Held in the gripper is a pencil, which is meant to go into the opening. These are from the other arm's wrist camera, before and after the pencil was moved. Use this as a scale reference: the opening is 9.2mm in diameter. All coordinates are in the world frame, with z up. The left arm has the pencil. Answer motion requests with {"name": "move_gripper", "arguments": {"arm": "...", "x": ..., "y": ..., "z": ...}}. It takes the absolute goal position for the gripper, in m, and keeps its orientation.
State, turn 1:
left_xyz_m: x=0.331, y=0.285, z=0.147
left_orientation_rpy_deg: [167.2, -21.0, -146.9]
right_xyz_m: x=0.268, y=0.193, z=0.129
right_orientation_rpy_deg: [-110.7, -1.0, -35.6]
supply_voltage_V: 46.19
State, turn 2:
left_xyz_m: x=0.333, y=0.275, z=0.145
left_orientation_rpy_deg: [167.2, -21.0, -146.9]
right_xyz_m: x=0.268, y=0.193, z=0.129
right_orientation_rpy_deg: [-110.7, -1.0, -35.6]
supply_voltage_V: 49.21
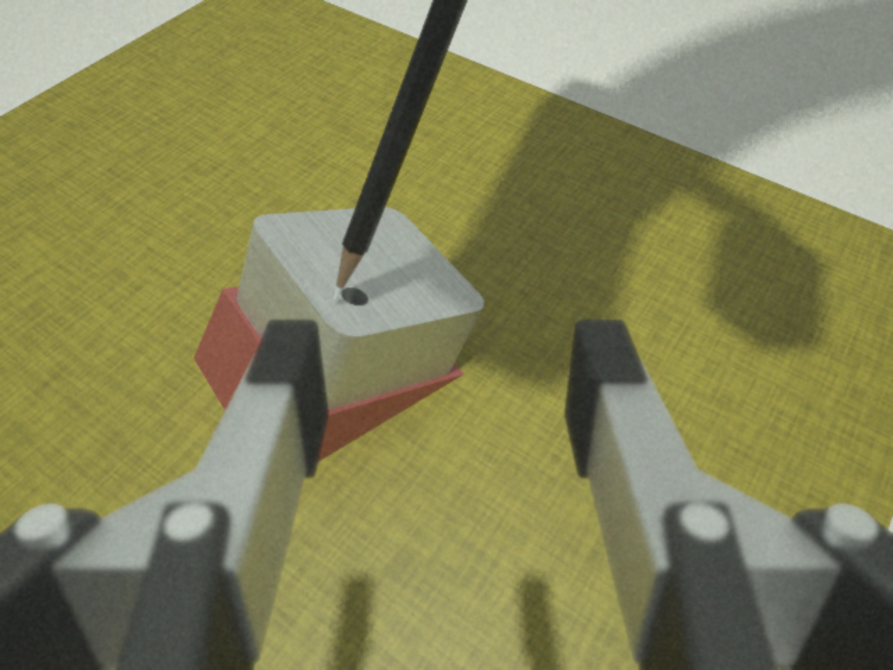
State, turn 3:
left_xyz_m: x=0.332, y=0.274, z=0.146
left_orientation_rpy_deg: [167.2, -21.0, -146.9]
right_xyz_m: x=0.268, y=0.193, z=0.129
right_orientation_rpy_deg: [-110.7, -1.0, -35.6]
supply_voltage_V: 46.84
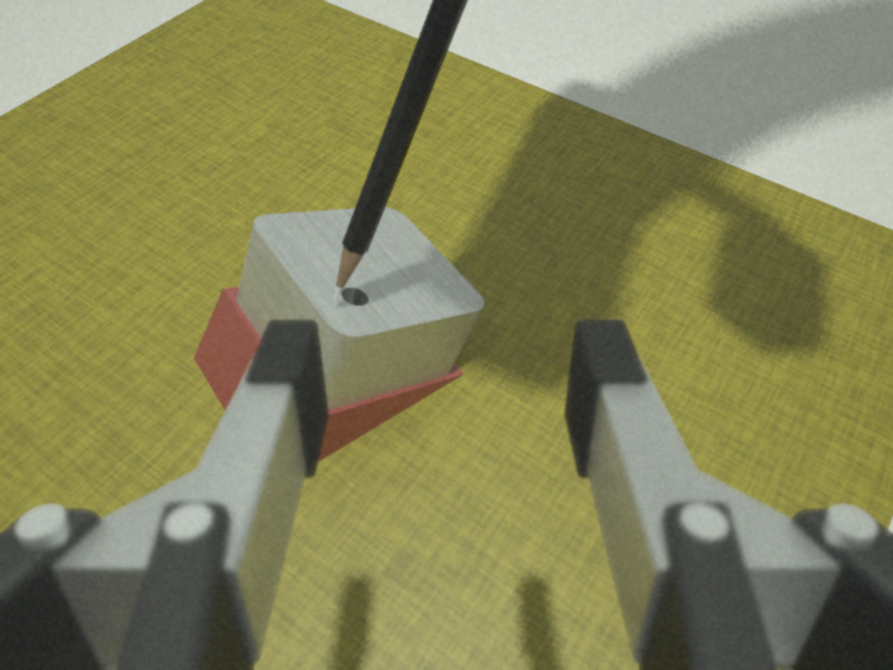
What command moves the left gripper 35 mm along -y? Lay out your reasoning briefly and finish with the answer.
Now at x=0.332, y=0.274, z=0.146
Move by x=0.000, y=-0.035, z=0.000
x: 0.332 + 0.000 = 0.332
y: 0.274 - 0.035 = 0.239
z: 0.146 + 0.000 = 0.146
Answer: {"name": "move_gripper", "arguments": {"arm": "left", "x": 0.332, "y": 0.239, "z": 0.146}}
